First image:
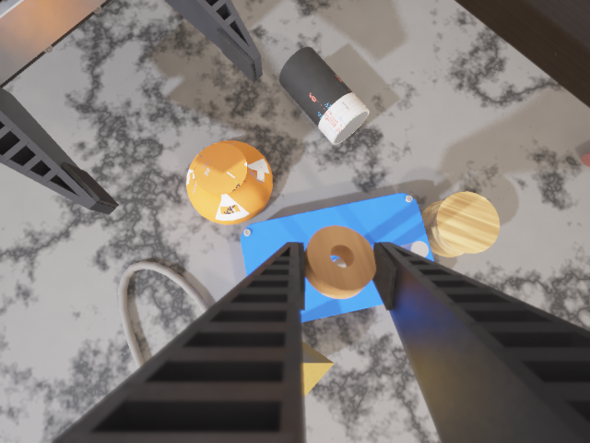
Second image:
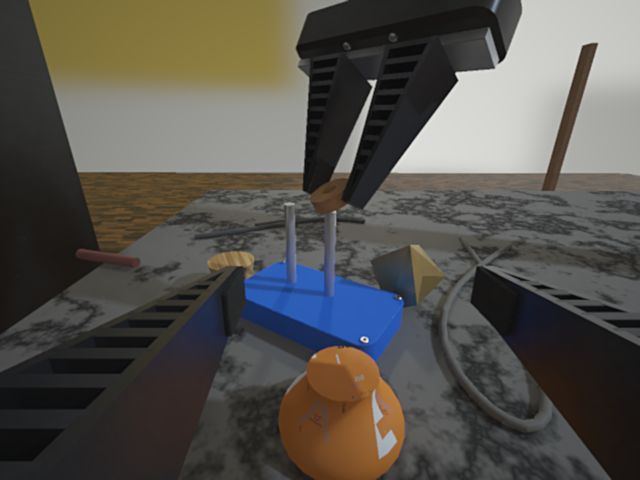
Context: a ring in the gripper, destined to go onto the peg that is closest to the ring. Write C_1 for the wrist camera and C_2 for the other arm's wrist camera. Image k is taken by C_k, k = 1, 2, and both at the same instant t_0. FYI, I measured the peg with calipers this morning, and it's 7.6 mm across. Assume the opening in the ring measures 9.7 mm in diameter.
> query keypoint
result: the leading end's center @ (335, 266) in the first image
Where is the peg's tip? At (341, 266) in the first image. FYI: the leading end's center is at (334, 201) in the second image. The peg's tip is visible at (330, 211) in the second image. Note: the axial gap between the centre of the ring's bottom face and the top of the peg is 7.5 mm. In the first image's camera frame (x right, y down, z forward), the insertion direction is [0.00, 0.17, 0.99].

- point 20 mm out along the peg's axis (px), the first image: (349, 265)
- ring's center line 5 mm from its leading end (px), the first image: (339, 260)
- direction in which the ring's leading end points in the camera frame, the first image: [-0.20, 0.56, 0.81]
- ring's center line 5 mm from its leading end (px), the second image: (331, 195)
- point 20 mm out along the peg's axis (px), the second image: (331, 181)
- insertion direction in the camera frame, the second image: [0.00, 0.92, 0.38]
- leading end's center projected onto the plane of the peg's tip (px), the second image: (334, 212)
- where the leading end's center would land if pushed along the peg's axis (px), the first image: (332, 266)
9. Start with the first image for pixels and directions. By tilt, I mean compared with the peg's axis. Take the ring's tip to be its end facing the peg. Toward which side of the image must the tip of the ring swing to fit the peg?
Right
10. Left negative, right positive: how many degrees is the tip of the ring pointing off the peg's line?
-12°
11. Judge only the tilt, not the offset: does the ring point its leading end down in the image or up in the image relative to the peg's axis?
down
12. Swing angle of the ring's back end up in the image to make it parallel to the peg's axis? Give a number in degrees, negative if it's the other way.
-24
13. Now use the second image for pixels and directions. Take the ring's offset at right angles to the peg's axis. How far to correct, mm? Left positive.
2.8 mm
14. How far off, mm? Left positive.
-2.8 mm
